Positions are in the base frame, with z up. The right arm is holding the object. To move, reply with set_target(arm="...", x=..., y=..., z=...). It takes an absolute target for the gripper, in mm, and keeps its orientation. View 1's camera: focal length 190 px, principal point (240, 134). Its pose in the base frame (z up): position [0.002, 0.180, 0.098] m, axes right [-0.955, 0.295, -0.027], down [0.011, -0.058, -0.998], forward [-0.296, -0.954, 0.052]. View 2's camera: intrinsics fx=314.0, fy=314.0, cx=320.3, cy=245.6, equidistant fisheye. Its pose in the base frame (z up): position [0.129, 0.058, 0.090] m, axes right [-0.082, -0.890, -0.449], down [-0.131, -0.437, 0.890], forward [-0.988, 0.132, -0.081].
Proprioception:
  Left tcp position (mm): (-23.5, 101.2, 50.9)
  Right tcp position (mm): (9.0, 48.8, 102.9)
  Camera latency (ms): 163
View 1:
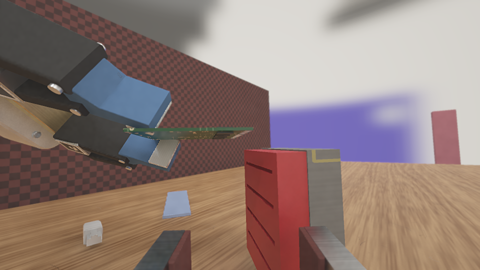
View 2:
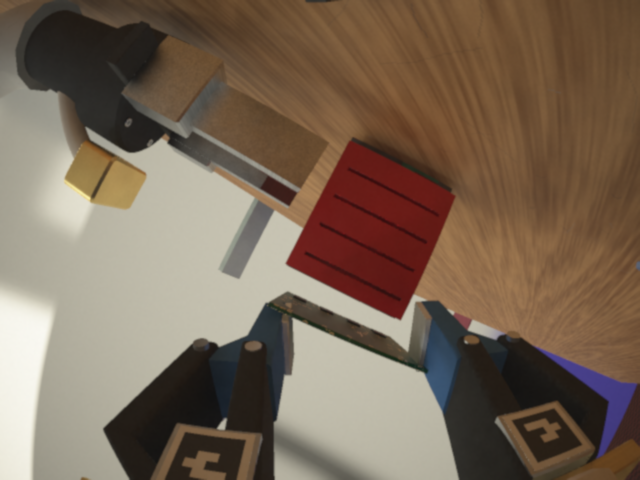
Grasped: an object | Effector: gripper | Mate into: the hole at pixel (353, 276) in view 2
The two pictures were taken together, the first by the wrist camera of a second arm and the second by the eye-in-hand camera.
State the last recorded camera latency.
163 ms

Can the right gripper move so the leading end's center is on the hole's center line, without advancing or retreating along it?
set_target(arm="right", x=9.1, y=50.1, z=80.5)
